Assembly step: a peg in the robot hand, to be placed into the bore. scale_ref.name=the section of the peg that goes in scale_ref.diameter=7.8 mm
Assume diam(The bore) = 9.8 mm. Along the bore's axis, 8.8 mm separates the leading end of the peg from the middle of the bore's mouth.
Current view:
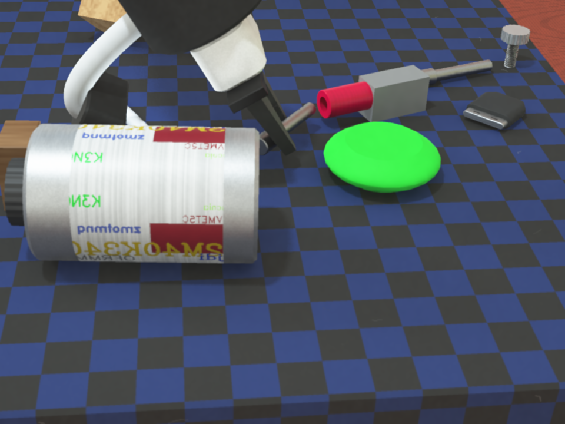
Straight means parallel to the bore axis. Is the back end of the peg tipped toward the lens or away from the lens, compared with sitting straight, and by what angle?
Toward the lens, 28°
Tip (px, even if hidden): (311, 108)
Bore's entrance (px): (323, 104)
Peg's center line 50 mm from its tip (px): (268, 140)
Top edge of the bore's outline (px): (321, 96)
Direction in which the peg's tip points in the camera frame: [0.52, -0.45, 0.73]
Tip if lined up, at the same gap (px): (310, 107)
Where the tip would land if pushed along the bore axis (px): (323, 105)
